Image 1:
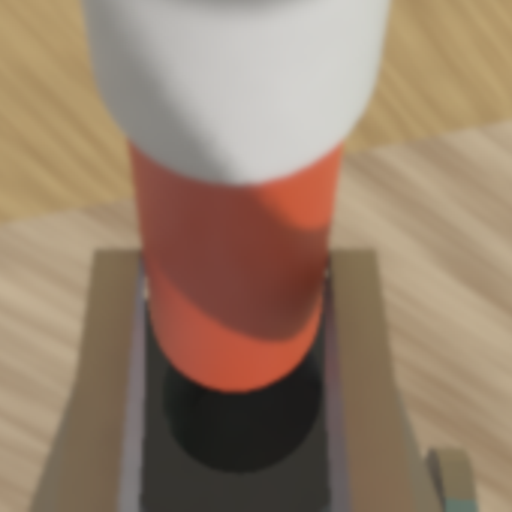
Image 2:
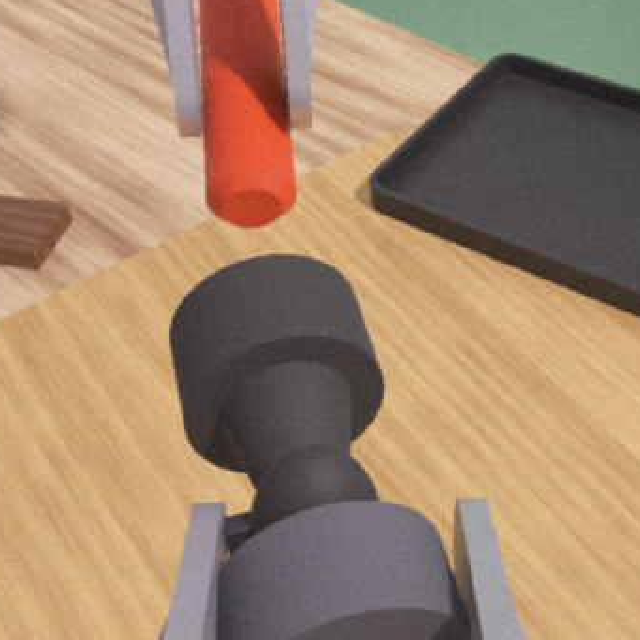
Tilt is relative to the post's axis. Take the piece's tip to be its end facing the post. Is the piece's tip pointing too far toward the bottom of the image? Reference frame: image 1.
No
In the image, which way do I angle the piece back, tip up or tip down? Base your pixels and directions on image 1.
Tip down
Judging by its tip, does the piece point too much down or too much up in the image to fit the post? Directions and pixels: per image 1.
up
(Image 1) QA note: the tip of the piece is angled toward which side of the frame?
Left
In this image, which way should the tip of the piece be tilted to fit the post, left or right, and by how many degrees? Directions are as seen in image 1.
Right, 7.7 degrees
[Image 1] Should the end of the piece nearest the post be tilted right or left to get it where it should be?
right
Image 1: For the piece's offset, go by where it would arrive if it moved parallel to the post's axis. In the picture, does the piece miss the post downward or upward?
It misses downward in the picture.
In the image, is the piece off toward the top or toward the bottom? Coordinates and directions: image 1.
Bottom
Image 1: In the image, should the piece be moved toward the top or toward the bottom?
Top
